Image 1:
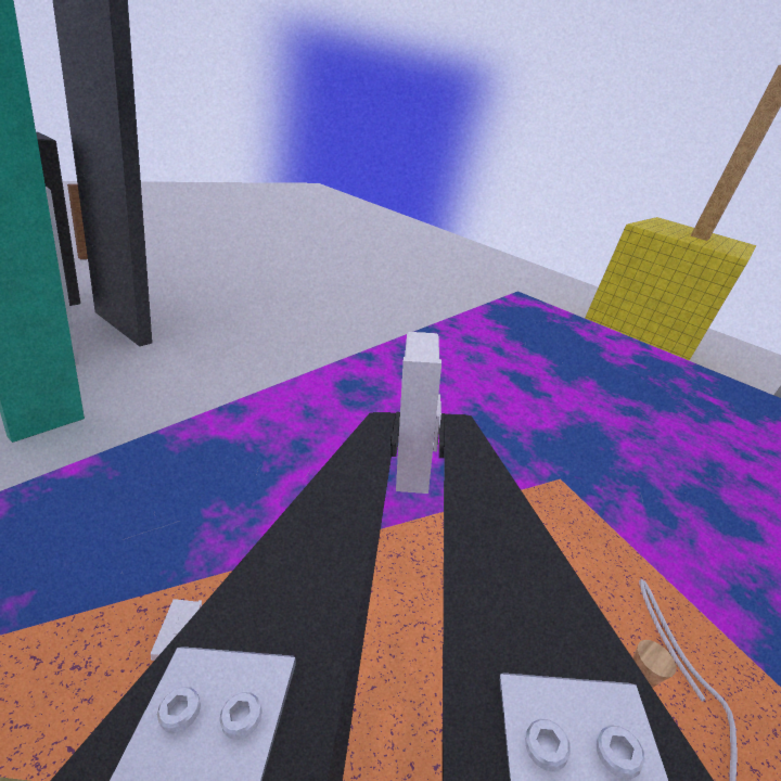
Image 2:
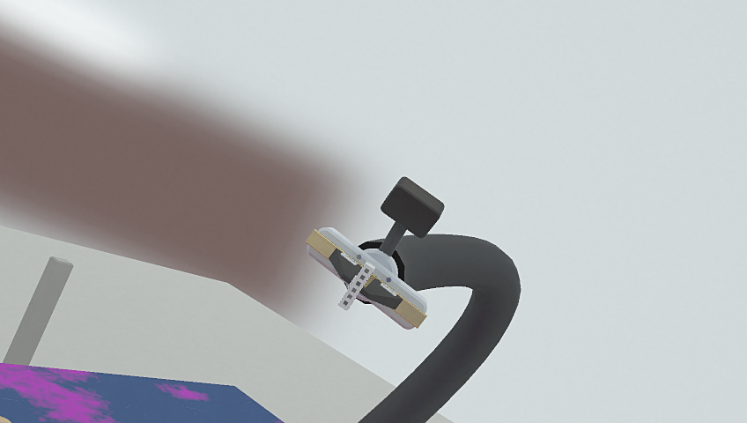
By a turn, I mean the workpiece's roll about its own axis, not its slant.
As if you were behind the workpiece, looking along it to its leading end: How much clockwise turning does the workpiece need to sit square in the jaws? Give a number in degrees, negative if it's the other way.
-4.0

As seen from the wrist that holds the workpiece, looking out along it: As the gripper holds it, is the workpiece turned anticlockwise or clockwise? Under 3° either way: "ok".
Clockwise

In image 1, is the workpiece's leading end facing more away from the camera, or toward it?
Away

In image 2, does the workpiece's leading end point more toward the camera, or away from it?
Toward

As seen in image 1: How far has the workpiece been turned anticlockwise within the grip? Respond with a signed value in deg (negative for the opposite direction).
-4.0
